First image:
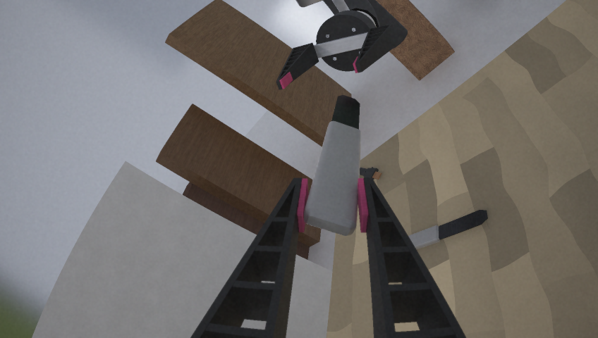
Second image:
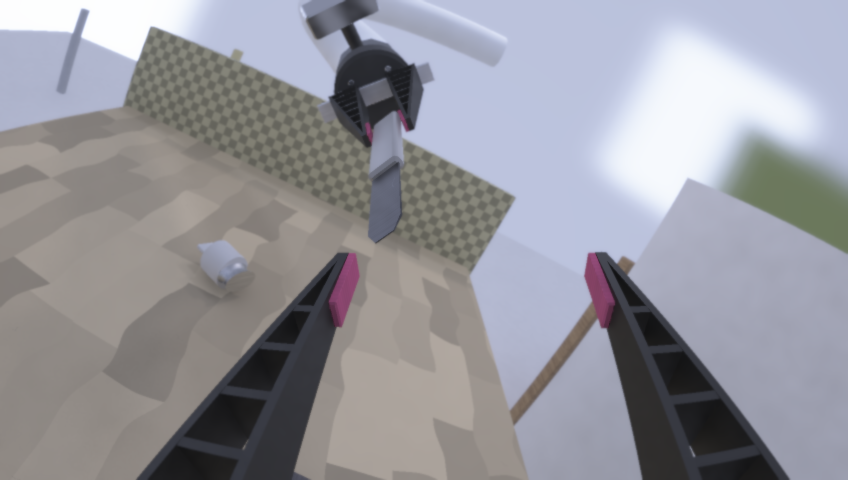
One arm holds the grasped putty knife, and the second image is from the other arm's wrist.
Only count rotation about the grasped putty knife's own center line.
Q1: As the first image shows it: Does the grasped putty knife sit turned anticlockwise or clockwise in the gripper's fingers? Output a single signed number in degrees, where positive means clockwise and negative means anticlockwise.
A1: 18
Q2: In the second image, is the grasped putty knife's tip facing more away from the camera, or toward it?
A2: Toward
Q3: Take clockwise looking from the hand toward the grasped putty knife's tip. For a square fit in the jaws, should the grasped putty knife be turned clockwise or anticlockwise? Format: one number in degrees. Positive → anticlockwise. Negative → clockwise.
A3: 18
